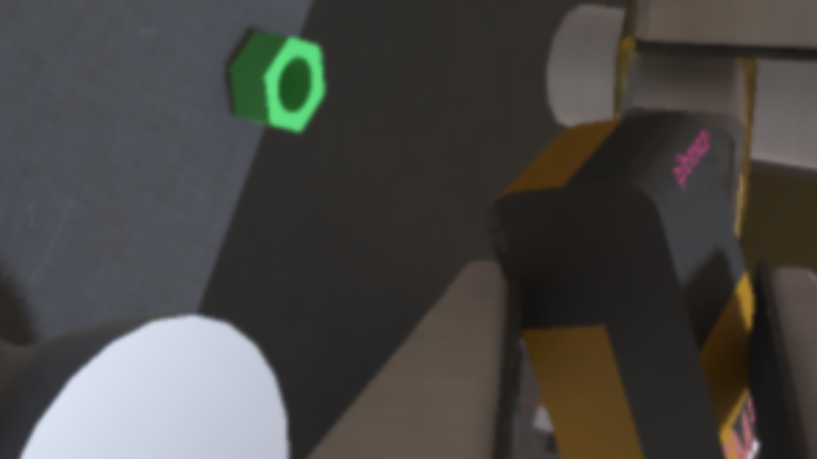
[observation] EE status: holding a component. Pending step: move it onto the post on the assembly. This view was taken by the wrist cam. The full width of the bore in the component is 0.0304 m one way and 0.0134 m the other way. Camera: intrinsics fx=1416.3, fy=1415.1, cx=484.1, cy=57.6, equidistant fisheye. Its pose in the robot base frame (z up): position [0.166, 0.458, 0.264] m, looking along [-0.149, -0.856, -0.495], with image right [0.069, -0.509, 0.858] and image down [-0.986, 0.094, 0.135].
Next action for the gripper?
Swing the component's rear end 15° right, pivoting on its leading end. Turn it 18° clockwise, as seen from its rear end. Move the component 2.2 mm away from the camera. Then slide it straight on.
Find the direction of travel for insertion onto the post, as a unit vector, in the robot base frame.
[0.24, -0.90, -0.36]
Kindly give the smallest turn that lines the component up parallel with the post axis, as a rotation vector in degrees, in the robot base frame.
[15, 4, 1]
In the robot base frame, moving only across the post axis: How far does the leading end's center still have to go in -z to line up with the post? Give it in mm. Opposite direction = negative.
0.0
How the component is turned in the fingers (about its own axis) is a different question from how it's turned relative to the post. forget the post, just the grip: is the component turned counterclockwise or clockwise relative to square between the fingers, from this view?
counterclockwise
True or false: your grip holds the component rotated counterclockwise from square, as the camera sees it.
True
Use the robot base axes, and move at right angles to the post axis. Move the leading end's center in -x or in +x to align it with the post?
-x
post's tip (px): (673,244)
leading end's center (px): (668,278)
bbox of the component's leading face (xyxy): [545, 105, 784, 427]
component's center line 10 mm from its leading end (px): (631,333)
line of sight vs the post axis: 29°
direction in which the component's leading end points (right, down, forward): [0.42, -0.34, 0.84]
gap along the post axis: 10.3 mm
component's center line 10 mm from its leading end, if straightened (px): (662,337)
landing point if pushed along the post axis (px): (673,225)
